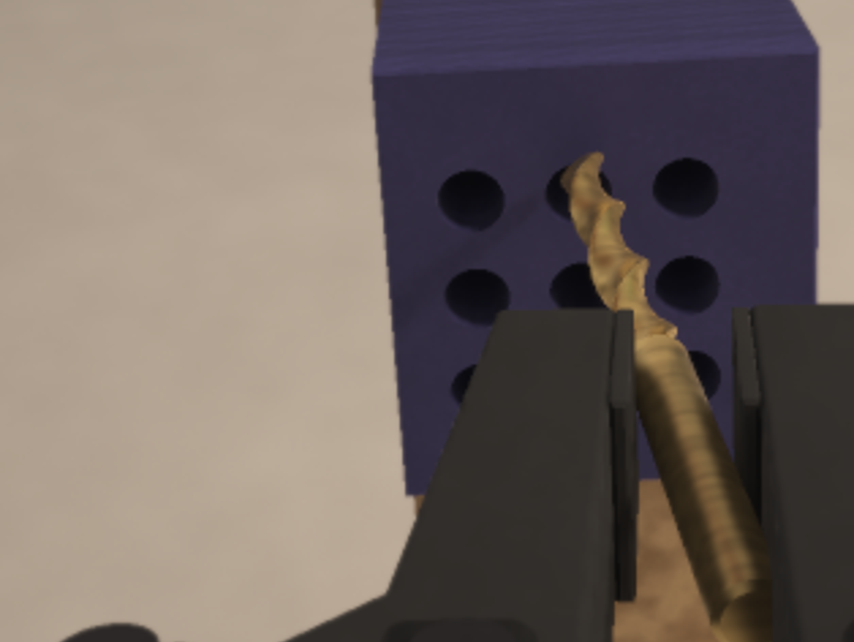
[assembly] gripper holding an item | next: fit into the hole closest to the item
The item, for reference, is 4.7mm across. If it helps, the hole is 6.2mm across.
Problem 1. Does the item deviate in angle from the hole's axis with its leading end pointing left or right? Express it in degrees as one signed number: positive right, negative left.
-5
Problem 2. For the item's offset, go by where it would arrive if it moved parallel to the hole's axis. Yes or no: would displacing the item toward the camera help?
No
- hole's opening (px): (578, 195)
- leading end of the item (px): (582, 169)
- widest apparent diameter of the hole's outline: 67 px
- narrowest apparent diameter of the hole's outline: 62 px
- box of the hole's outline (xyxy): [545, 164, 612, 226]
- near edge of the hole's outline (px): (574, 164)
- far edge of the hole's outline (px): (583, 225)
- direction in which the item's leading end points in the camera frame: [-0.16, -0.34, 0.93]
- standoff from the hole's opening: 1.7 mm
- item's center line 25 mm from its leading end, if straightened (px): (601, 290)
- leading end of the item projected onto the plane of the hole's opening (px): (581, 162)
